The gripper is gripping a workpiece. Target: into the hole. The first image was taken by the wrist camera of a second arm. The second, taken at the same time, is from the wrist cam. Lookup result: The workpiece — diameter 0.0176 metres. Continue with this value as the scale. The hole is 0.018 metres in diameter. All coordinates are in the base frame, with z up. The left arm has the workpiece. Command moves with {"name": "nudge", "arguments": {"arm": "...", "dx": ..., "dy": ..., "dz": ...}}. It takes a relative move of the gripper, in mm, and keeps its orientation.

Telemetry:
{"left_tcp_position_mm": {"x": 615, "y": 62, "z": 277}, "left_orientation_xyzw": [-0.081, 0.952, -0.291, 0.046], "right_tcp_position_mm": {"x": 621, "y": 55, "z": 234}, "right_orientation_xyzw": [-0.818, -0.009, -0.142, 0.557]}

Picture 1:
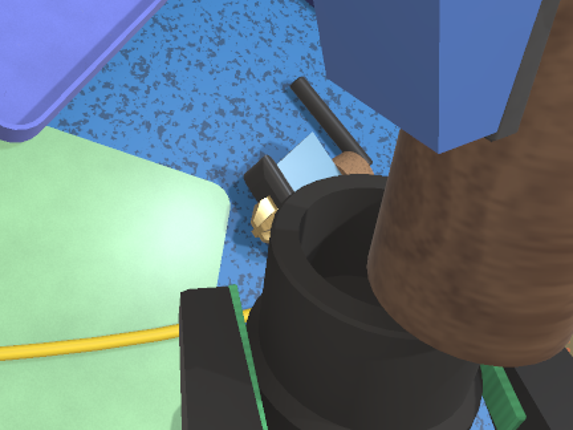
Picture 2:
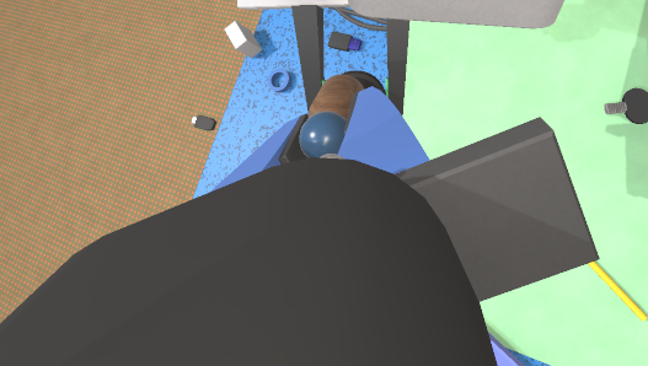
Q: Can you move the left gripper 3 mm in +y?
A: {"name": "nudge", "arguments": {"arm": "left", "dx": 0, "dy": 3, "dz": 0}}
